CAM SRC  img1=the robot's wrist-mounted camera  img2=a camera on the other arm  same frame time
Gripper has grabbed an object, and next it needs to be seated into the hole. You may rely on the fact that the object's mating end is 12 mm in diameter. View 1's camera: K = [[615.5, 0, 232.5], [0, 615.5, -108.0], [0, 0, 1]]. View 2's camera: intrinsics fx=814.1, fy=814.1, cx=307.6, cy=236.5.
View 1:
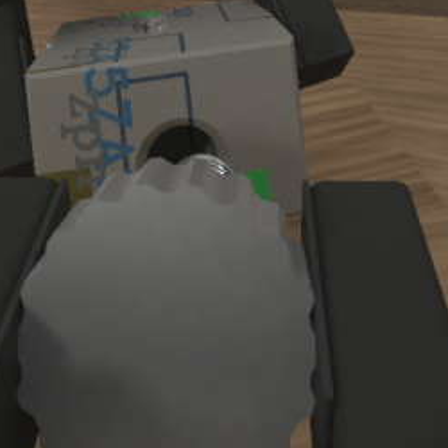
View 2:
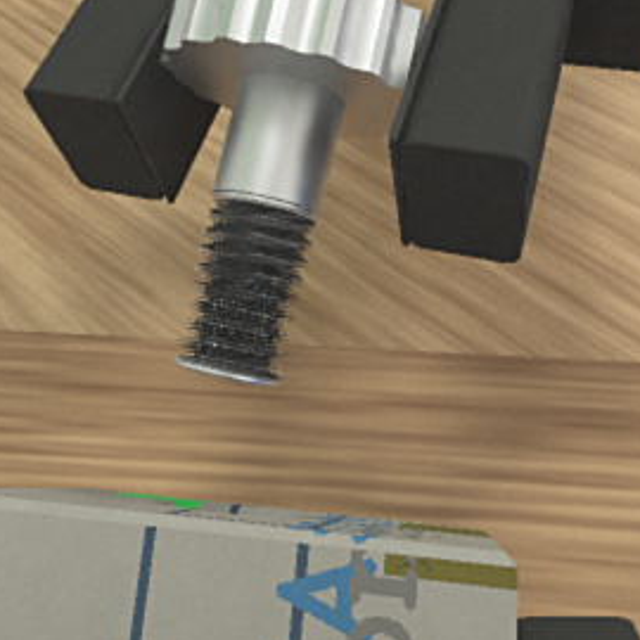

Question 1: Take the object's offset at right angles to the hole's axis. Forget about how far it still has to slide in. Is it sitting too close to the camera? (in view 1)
Yes

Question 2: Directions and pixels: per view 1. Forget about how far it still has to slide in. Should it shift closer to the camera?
No

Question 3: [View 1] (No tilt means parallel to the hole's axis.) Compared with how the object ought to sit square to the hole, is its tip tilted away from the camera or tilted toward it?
Away from the camera

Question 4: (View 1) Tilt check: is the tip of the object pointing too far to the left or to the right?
right

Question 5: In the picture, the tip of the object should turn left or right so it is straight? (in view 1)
left

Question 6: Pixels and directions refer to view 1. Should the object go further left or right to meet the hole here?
left
